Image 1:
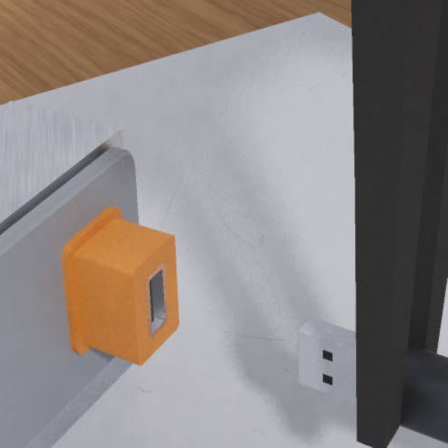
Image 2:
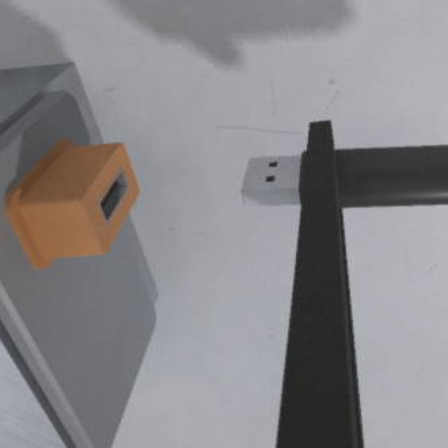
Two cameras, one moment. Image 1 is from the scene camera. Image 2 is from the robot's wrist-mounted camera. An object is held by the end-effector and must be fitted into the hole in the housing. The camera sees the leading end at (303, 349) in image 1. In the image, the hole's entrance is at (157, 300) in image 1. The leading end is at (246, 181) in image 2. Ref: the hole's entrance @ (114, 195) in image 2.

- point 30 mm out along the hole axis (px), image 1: (304, 350)
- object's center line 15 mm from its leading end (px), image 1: (385, 378)
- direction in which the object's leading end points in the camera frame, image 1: [-0.75, -0.24, 0.62]
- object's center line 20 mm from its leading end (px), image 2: (339, 177)
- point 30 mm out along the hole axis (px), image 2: (248, 184)
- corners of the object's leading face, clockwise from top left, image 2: (249, 156), (252, 173), (243, 207), (240, 189)
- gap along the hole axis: 30 mm
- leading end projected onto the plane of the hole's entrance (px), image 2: (114, 191)
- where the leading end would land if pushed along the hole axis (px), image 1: (158, 301)
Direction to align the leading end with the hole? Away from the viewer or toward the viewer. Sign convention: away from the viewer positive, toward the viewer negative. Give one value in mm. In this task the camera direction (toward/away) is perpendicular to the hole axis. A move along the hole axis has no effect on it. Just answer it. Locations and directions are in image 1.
-1
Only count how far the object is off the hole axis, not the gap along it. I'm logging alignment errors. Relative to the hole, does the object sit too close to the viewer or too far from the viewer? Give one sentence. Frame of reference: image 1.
It sits too far from the viewer.
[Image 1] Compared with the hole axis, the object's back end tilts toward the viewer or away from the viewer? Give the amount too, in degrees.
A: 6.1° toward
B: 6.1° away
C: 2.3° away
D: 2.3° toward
D
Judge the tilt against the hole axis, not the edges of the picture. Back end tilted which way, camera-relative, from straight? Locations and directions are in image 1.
Toward the camera.
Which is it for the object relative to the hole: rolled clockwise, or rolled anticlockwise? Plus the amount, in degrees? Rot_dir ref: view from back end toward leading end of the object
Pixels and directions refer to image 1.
anticlockwise, 0.9°
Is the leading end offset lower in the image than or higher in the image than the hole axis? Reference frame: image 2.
higher
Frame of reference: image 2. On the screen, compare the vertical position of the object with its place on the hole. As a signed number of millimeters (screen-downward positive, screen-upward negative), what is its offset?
-1 mm
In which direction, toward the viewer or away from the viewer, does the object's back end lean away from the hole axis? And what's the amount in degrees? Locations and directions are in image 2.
away, 0.6°
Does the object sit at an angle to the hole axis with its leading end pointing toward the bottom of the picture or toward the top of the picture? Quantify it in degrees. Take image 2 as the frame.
up, 2.4°
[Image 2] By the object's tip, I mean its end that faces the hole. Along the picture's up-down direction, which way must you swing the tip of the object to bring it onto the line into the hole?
Downward
